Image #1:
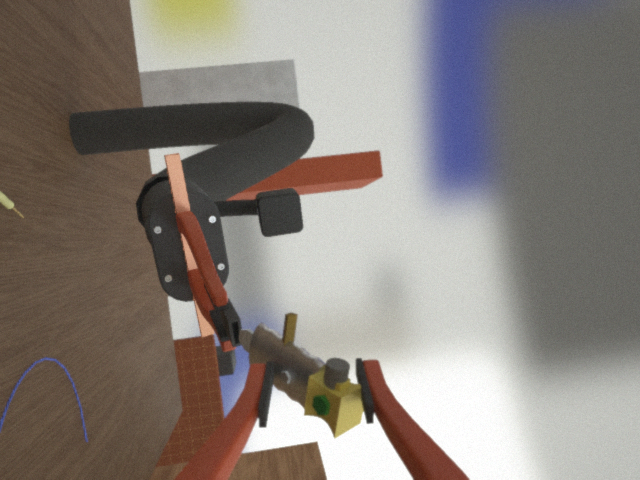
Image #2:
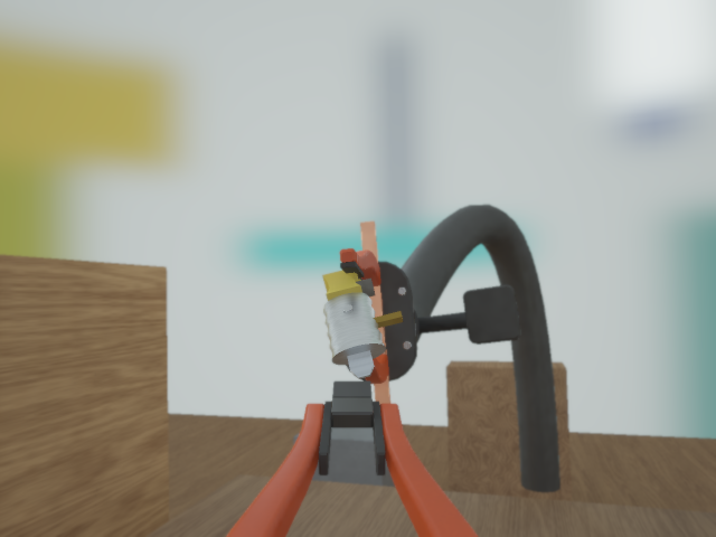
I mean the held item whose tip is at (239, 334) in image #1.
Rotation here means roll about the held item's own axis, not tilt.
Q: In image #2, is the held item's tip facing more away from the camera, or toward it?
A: Toward

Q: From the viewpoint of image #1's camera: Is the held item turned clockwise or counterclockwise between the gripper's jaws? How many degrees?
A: Clockwise, 13 degrees
